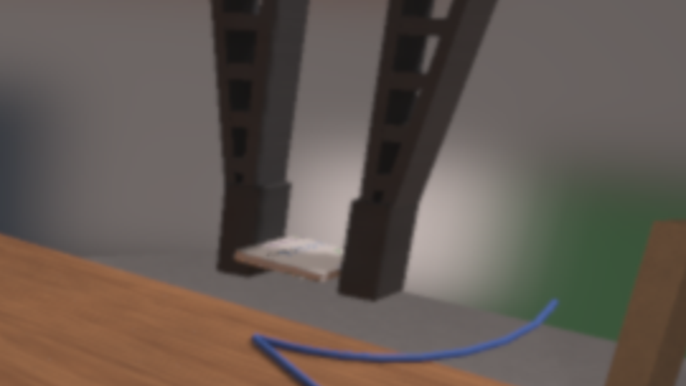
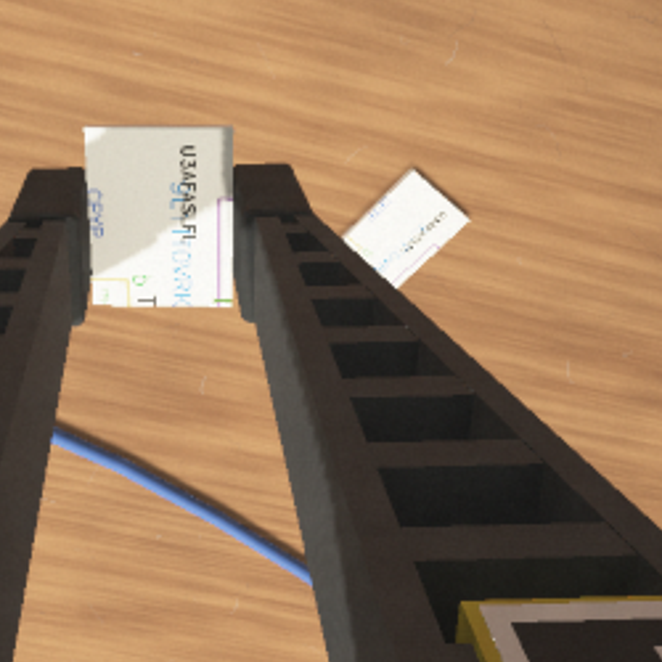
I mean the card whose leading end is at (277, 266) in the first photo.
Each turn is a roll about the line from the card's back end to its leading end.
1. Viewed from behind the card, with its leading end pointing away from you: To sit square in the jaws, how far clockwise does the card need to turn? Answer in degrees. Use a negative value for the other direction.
+4
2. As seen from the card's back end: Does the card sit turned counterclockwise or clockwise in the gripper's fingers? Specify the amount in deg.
4° counterclockwise
